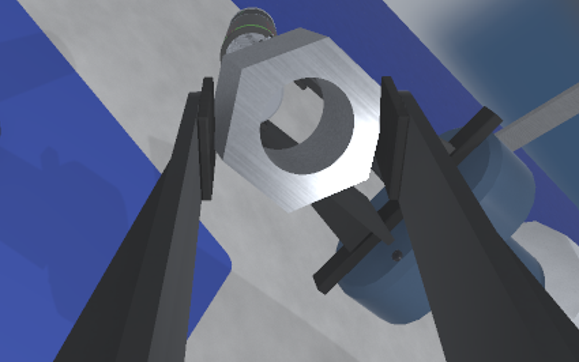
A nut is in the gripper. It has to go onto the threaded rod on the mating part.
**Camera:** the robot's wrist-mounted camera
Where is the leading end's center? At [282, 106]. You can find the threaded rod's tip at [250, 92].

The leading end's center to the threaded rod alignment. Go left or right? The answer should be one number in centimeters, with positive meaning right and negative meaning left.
-0.9
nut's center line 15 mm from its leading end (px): [300, 121]

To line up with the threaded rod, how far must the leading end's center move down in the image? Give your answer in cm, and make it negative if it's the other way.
0.6

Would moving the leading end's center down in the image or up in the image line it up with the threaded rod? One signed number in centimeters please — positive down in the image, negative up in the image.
0.6

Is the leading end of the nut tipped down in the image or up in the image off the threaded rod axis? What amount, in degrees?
0°
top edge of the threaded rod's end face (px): [249, 61]
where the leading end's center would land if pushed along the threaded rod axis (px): [276, 76]
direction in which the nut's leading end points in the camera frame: [-0.27, -0.19, 0.94]
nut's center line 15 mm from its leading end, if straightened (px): [284, 121]

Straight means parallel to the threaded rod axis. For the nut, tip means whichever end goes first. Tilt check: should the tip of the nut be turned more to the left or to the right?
right

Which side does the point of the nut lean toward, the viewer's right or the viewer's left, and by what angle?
The viewer's left, 15°
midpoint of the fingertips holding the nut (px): [296, 115]
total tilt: 15°
